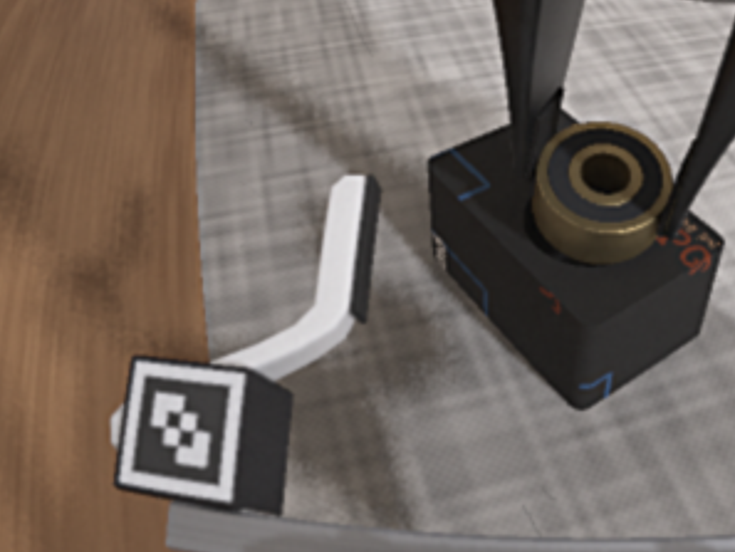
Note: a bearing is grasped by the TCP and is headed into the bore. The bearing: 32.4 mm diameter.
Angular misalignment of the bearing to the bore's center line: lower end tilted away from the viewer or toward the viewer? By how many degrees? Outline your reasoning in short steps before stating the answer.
If it were straight, the bearing would be seen about 47° from end-on
It's seen about 34° from end-on
Its upper end leans 47 - 34 = 13° toward the viewer, so its lower end points away from the viewer
Answer: away, 13 degrees

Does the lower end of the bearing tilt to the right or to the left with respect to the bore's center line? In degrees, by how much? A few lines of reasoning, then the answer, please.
Lower end at [598, 207]
10 mm back along its center line: [603, 184]
If it were straight, that would be at [601, 177]
The difference has a component of 2.2 px to the right
At about 4.17 px/mm, that's 2.2 / 4.17 = 0.5 mm
Its upper end leans asin(0.5 / 10) = 3° that way, so its lower end points to the left
Answer: left, 3 degrees

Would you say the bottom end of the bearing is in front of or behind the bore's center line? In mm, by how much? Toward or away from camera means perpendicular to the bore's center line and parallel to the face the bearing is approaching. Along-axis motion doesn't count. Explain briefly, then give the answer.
Lower end at [598, 207], bore at [585, 220]
Gap along the axis ≈ 7.2 mm
Pushed straight in, it lands at [595, 228]
Its miss has a component of 6.6 px toward the viewer
Scale that way ≈ 2.72 px/mm
Offset = 6.6 / 2.72 = 2.4 mm
Answer: in front, 2.4 mm

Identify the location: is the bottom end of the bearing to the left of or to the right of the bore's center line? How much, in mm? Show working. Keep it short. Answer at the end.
Lower end at [598, 207], bore at [585, 220]
Gap along the axis ≈ 7.2 mm
Pushed straight in, it lands at [595, 228]
Its miss has a component of 10.7 px to the right
Scale that way ≈ 3.92 px/mm
Offset = 10.7 / 3.92 = 2.7 mm
Answer: right, 2.7 mm
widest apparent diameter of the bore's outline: 126 px
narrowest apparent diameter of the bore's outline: 87 px
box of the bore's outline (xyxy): [522, 178, 648, 266]
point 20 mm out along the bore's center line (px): [592, 160]
